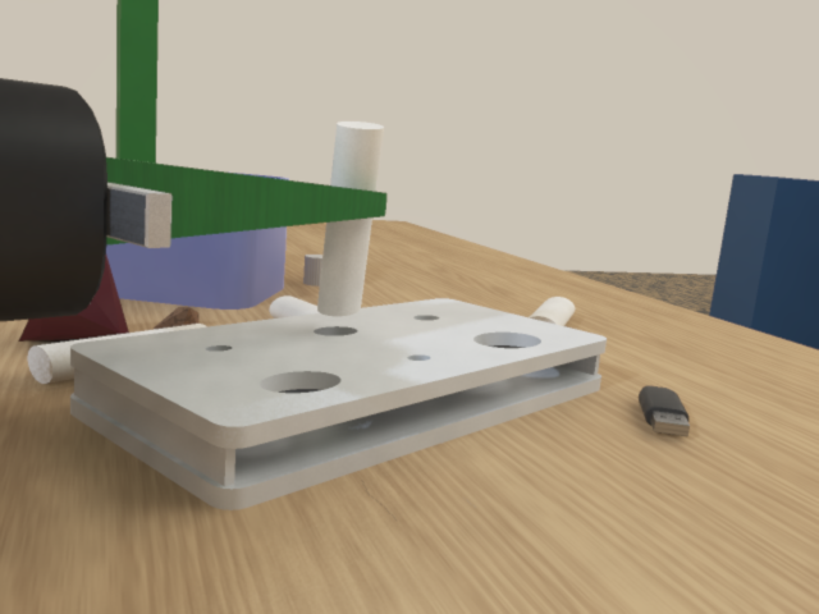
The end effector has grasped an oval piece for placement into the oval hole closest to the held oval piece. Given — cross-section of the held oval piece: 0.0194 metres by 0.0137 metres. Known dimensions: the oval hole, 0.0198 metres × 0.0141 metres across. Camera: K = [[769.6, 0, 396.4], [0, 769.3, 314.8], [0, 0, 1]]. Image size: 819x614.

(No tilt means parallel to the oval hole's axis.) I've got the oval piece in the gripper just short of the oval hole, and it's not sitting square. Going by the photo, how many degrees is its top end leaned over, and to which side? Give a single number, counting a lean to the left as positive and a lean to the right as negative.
-3°

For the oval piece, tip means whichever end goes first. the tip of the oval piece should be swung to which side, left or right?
right

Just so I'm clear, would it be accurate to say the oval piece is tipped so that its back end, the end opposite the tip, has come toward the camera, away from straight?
Yes

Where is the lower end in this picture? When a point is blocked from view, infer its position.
(339, 308)

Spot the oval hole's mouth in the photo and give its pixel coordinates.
(335, 331)

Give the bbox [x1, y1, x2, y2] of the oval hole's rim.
[313, 326, 357, 335]

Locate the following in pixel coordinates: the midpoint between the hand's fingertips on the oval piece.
(363, 201)

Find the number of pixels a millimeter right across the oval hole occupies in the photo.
2.5

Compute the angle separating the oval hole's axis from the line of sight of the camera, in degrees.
77°

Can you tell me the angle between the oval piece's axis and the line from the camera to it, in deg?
68°

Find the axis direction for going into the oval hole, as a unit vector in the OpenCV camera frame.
[-0.08, 0.97, 0.21]

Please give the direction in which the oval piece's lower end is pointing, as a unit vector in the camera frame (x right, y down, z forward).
[-0.14, 0.92, 0.38]

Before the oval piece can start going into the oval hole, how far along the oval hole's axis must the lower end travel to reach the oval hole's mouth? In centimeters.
0.92 cm

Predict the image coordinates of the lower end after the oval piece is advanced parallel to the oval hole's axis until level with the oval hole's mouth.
(337, 331)
